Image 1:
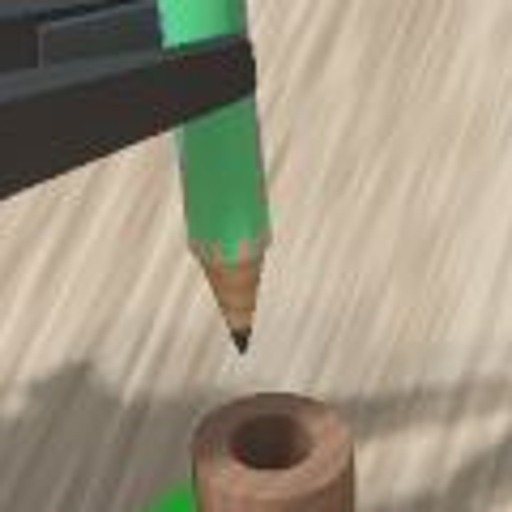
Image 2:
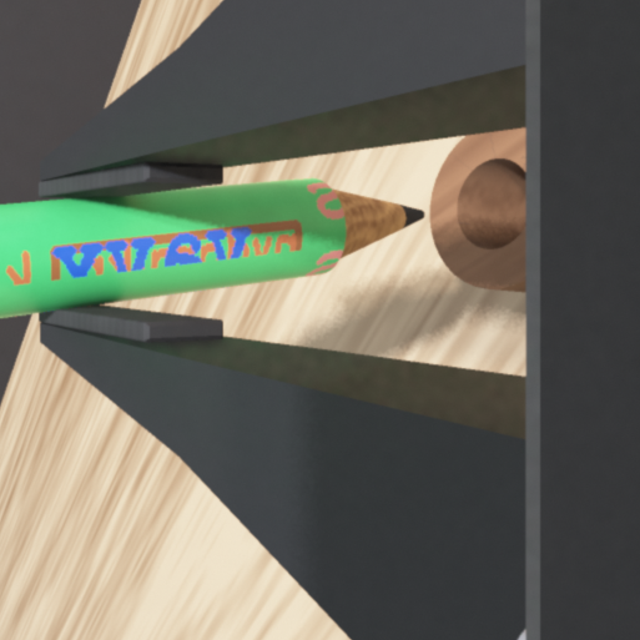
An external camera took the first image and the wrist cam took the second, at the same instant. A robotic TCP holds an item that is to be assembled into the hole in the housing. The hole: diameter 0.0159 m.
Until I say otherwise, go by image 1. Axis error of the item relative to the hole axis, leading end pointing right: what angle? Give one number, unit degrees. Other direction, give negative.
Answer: 3
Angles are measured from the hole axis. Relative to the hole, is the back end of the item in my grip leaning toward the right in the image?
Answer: No
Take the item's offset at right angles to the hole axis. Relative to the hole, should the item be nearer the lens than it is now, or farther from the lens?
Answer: Nearer
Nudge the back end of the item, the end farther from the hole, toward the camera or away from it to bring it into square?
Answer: Toward the camera
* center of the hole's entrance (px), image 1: x=272, y=442
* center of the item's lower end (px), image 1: x=243, y=352
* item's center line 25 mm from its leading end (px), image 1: x=228, y=226
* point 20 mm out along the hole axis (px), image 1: x=267, y=355
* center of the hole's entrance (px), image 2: x=493, y=203
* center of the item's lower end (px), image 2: x=421, y=214
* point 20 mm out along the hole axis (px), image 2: x=403, y=191
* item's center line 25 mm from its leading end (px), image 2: x=294, y=228
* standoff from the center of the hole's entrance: 19.0 mm
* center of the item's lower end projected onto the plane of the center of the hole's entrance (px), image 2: x=508, y=225
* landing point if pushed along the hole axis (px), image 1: x=247, y=434
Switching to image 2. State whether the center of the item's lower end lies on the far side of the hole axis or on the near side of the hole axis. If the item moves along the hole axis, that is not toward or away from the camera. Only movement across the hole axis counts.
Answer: near side
